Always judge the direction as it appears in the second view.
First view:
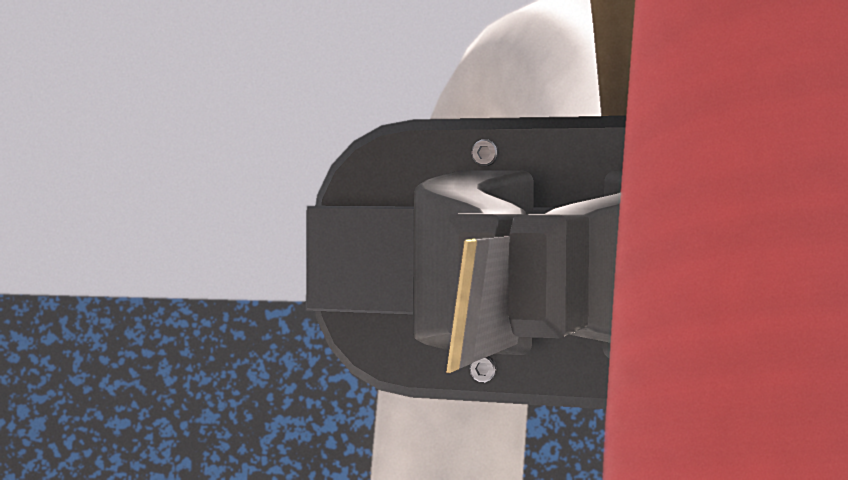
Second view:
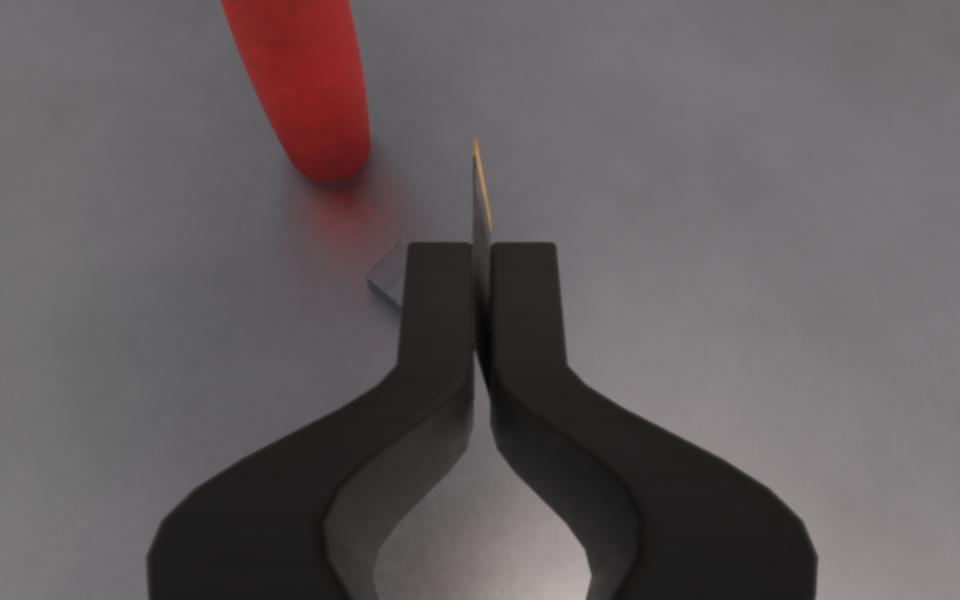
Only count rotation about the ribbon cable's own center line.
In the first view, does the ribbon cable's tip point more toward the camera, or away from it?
Toward

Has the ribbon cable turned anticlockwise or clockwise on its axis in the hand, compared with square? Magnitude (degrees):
8° anticlockwise
